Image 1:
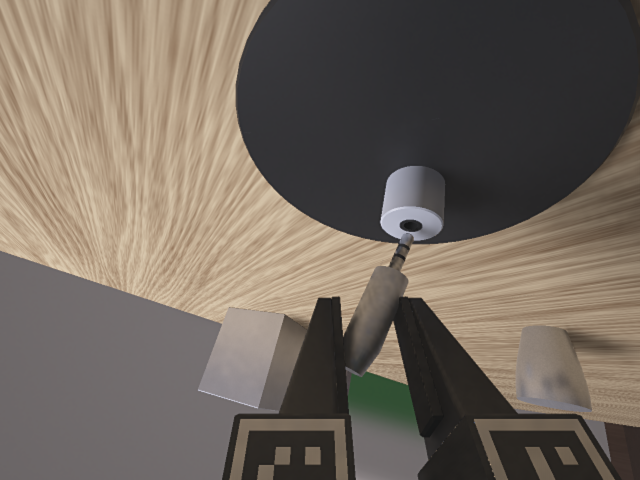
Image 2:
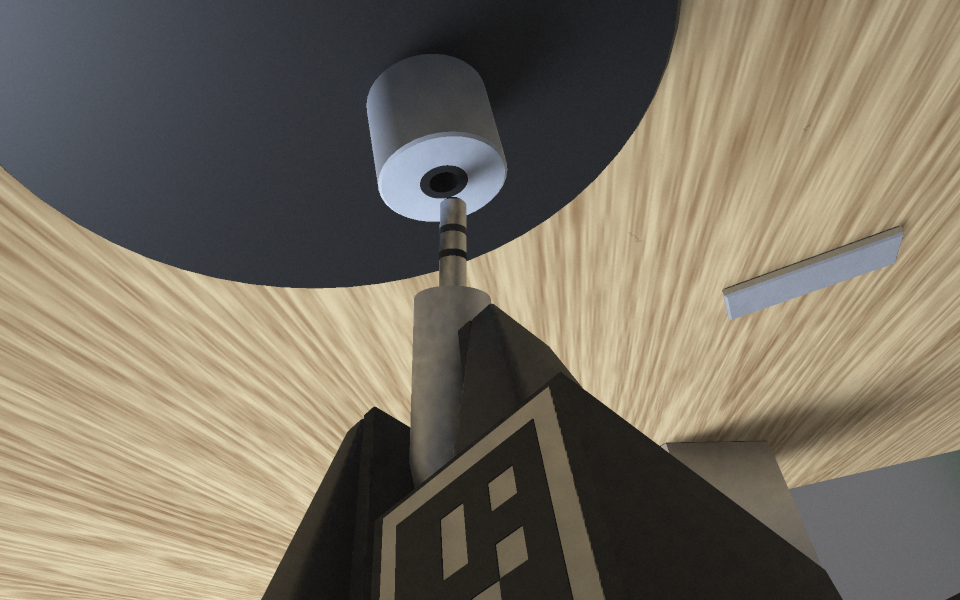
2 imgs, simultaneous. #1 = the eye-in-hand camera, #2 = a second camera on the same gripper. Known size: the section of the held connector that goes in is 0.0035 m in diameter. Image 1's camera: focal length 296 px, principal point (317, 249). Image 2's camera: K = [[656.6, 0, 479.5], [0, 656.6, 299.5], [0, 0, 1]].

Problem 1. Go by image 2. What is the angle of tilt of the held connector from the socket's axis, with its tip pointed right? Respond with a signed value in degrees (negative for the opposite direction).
11

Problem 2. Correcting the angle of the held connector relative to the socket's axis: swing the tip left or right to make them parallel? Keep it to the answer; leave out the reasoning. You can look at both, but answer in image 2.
left

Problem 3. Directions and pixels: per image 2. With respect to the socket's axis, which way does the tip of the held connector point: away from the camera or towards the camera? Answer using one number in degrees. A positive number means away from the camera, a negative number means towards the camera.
-9

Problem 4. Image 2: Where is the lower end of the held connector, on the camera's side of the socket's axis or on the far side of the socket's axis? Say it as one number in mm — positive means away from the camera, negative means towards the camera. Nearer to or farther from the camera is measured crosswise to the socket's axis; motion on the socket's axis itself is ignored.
1
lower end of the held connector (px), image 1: (408, 235)
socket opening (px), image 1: (410, 225)
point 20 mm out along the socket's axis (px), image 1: (404, 289)
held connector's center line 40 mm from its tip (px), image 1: (351, 366)
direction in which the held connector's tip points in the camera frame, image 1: [0.46, -0.80, 0.38]
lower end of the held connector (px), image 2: (453, 201)
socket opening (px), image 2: (444, 182)
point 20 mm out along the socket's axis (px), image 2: (471, 309)
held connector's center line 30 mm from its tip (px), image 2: (451, 427)
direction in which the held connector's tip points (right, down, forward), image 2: [-0.01, -0.94, 0.35]
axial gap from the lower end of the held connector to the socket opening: 3 mm
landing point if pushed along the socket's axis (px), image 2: (449, 185)
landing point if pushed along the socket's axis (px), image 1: (409, 227)
